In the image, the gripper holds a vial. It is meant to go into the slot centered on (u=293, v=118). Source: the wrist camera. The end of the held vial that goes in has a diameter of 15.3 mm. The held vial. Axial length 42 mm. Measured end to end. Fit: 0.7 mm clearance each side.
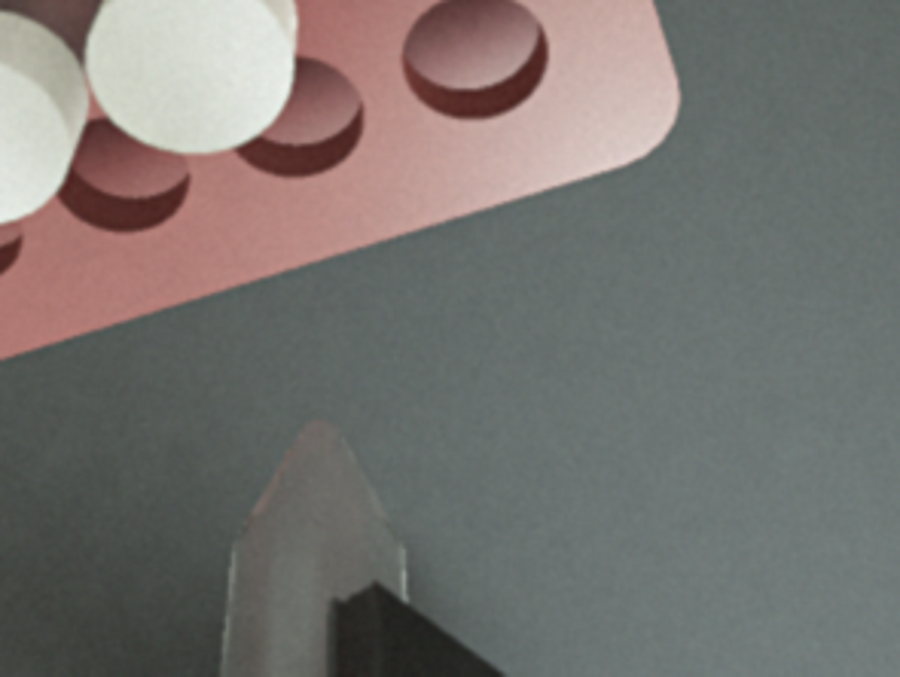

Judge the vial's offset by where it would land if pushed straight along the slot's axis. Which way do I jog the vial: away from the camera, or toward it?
toward

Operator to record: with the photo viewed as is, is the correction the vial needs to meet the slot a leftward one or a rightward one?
Leftward

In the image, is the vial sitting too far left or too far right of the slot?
Right
